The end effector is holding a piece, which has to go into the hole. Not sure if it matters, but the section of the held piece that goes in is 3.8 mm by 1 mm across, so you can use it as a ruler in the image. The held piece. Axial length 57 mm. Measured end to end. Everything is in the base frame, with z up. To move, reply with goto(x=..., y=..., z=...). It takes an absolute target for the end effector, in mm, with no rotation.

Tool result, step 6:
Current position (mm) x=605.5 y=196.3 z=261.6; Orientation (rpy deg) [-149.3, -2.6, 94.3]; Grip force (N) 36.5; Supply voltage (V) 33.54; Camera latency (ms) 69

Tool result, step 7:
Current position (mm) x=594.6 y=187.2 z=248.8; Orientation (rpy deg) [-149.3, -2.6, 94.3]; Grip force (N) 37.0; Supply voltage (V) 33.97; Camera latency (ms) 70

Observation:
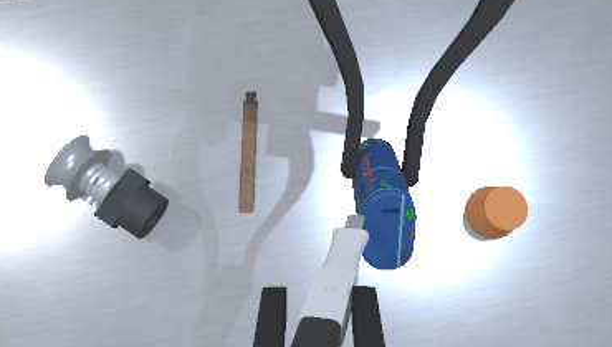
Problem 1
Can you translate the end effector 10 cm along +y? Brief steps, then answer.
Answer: Now at x=594.6 y=187.2 z=248.8
Move by x=0.0 y=100.0 z=0.0
x: 594.6 + 0.0 = 594.6
y: 187.2 + 100.0 = 287.2
z: 248.8 + 0.0 = 248.8
So: goto(x=594.6, y=287.2, z=248.8)
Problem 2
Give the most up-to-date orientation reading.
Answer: [-149.3, -2.6, 94.3]
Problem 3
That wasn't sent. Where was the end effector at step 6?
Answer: x=605.5 y=196.3 z=261.6
